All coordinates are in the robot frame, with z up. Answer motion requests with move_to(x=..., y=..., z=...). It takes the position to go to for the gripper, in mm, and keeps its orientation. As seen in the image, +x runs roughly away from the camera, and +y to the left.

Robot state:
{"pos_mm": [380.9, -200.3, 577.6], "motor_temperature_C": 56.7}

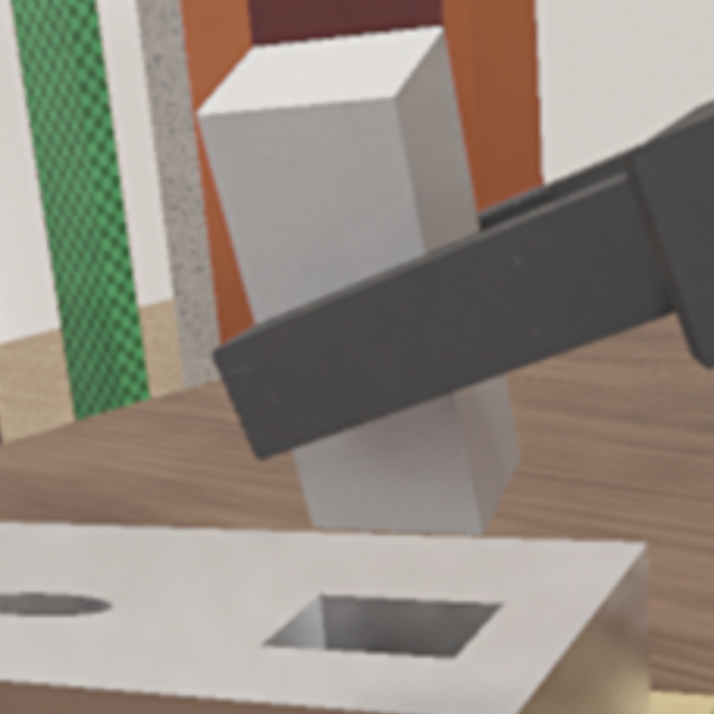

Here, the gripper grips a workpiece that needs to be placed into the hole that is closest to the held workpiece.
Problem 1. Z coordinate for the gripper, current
577.6 mm
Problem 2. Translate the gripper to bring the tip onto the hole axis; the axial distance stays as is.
move_to(x=383.0, y=-196.5, z=577.6)
